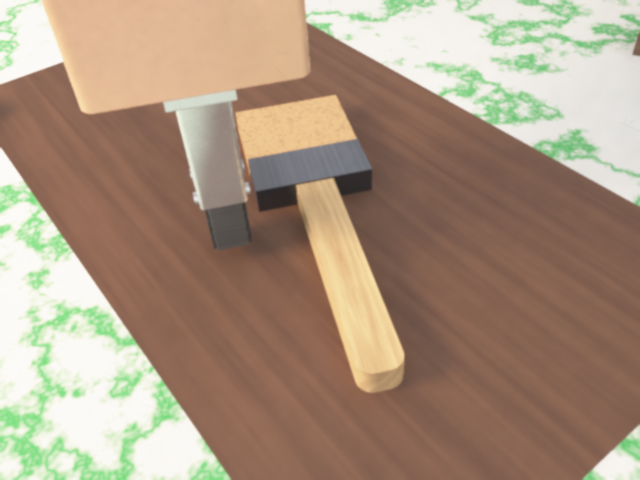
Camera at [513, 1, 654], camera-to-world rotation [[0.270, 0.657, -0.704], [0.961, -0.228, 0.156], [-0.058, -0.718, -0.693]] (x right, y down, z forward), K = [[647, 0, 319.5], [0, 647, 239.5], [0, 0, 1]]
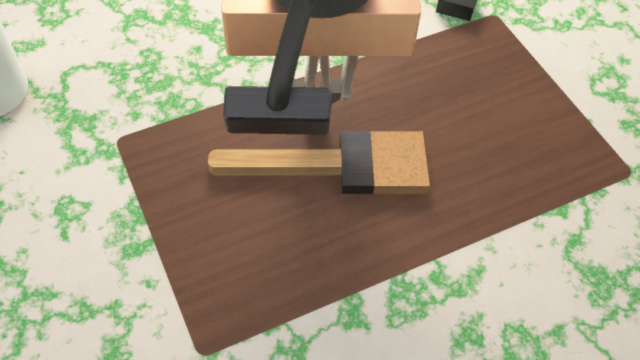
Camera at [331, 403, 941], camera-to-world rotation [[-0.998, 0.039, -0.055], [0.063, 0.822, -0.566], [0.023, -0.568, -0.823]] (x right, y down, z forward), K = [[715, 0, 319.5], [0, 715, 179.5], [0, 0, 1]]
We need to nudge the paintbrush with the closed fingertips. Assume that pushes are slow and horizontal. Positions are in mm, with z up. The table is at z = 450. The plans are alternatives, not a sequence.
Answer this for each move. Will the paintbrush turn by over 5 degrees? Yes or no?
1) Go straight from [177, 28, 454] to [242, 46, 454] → No
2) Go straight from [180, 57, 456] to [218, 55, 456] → No
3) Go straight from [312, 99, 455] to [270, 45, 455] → No
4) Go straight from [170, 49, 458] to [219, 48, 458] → No
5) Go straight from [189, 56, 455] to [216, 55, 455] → No
